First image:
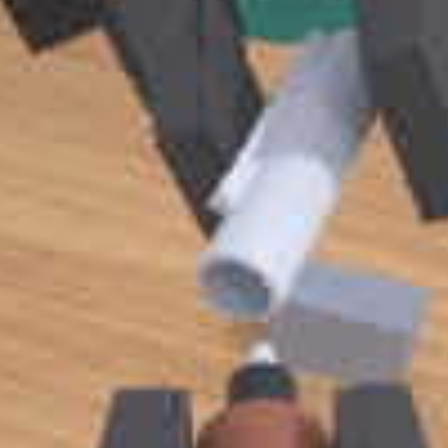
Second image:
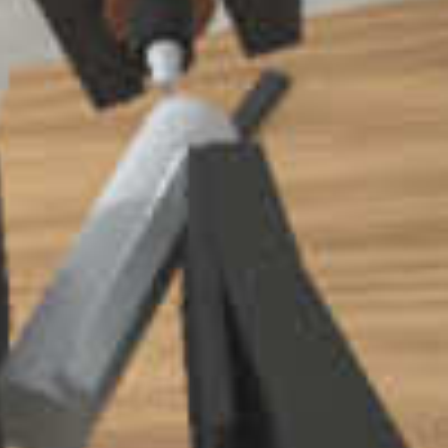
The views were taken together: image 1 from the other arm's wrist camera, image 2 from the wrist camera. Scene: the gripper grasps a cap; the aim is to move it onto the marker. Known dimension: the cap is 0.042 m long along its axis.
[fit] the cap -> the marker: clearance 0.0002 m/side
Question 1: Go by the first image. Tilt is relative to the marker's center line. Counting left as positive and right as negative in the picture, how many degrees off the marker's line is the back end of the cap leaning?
-22°
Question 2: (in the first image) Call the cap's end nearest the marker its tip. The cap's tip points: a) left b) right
a
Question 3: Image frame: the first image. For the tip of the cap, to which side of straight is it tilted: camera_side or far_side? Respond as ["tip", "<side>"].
["tip", "far_side"]
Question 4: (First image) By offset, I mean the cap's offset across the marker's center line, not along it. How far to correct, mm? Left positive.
-3 mm
